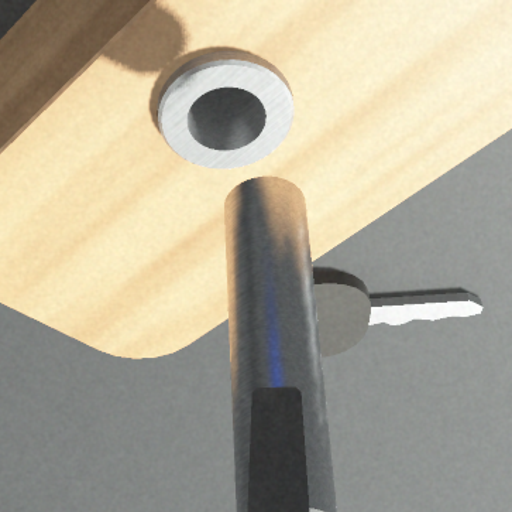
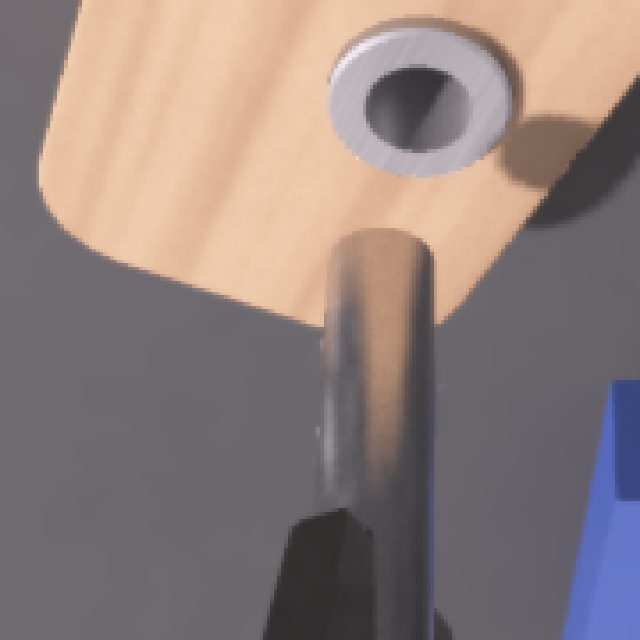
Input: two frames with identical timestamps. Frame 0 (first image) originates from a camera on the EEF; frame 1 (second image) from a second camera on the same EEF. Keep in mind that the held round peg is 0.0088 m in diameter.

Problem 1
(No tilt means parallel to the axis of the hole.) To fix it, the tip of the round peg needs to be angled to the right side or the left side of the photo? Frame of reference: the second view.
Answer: It needs to be angled to the right side.
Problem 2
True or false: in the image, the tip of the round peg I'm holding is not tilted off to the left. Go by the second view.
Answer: False
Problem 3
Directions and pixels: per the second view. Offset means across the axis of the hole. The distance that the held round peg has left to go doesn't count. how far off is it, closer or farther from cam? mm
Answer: farther, 3 mm
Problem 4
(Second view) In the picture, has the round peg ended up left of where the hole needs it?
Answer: Yes
